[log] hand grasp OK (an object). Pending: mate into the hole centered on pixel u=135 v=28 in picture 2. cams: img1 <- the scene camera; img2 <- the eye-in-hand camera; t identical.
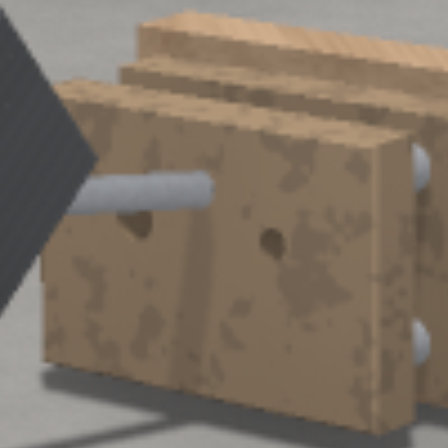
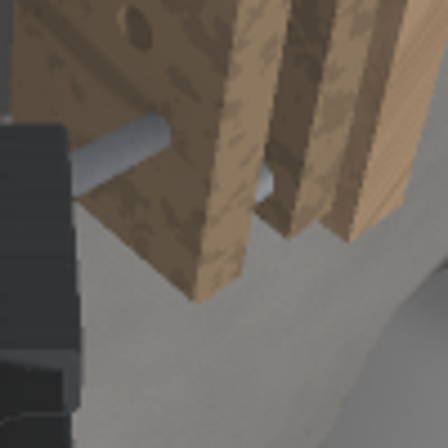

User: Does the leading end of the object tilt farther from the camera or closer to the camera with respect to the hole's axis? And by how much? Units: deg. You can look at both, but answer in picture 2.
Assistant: 16 deg farther
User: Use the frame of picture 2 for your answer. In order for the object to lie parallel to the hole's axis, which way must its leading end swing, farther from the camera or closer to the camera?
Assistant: closer
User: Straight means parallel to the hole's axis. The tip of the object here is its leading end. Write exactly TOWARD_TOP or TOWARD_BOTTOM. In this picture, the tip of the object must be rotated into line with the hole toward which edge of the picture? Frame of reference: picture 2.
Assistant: TOWARD_TOP
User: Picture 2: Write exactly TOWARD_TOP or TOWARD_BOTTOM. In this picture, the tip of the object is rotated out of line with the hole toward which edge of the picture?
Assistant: TOWARD_BOTTOM
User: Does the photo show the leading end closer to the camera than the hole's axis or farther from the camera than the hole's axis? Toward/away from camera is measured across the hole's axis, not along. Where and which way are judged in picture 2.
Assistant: farther
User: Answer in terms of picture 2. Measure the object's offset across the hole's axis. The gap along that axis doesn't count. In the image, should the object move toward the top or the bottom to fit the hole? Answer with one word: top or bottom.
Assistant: top
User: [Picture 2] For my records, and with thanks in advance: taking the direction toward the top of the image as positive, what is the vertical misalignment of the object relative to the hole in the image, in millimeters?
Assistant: -9.0 mm
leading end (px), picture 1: (205, 189)
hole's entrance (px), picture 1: (135, 218)
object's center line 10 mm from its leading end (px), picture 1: (122, 193)
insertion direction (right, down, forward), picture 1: [0.66, -0.17, 0.73]
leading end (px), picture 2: (157, 130)
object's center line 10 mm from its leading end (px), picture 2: (90, 166)
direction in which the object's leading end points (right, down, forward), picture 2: [0.65, -0.28, 0.70]
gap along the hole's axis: 0.6 mm
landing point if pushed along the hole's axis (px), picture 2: (161, 127)
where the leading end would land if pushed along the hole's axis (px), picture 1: (208, 188)
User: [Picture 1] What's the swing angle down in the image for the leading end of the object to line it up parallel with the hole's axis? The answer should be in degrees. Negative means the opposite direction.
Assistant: -12
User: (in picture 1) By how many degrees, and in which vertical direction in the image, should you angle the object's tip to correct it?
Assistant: 12° up
